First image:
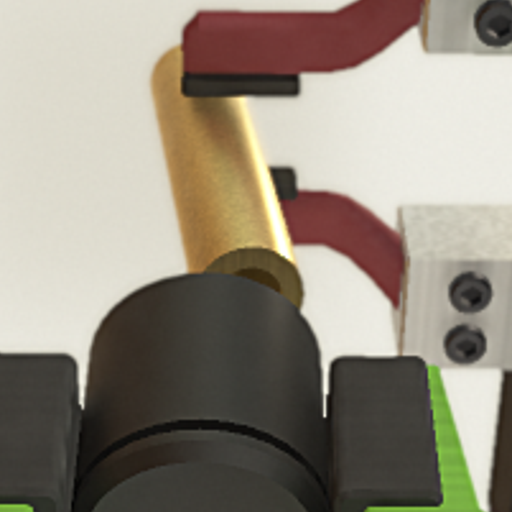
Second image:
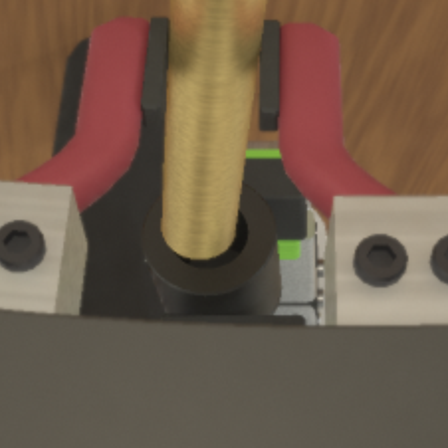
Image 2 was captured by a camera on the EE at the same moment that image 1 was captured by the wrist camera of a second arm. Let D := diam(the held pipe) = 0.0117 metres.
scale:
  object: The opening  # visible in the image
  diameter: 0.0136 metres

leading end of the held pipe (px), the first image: [249, 297]
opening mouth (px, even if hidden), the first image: [205, 363]
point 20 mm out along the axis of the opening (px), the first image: [209, 244]
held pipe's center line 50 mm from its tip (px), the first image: [199, 106]
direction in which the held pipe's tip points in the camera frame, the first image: [0.17, 0.51, -0.84]
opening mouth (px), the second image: [208, 233]
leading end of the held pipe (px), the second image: [198, 228]
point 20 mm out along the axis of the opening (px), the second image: [195, 175]
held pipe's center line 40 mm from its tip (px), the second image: [213, 56]
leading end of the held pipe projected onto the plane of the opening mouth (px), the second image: [205, 255]
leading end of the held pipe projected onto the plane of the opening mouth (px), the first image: [249, 361]
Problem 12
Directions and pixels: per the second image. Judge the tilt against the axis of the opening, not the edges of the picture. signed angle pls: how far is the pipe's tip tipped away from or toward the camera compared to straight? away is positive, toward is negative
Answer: -5°
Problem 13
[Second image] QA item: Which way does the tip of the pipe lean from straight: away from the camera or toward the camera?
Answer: The tip leans 5° toward the camera.
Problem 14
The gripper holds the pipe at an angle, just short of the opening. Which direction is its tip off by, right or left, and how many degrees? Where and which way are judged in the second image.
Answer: Left, 10 degrees
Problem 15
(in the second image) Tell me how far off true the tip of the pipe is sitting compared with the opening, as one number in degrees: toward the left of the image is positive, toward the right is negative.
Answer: 10°
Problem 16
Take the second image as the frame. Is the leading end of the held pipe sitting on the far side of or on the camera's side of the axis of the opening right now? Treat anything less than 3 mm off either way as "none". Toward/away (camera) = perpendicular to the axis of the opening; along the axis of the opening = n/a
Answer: camera's side
